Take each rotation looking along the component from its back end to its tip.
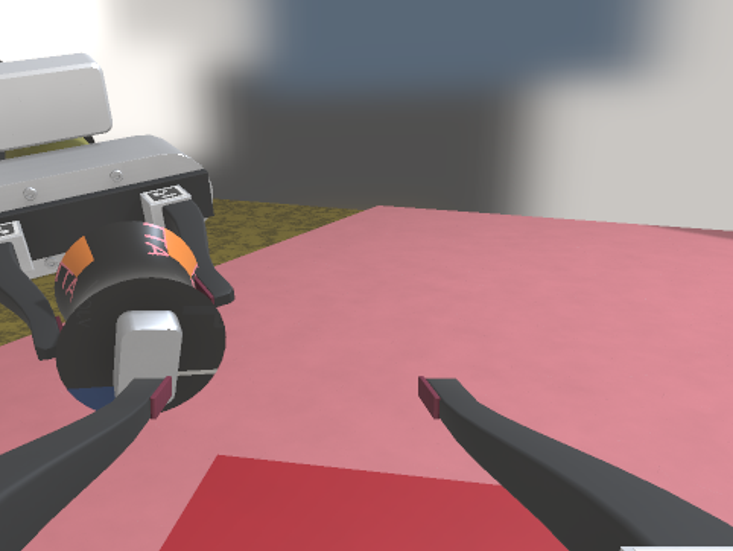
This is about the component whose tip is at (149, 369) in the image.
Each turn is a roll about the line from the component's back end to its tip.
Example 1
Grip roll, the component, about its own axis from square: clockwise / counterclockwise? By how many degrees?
Counterclockwise, 14°
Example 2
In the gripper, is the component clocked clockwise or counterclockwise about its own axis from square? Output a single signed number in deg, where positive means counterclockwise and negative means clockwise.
+14
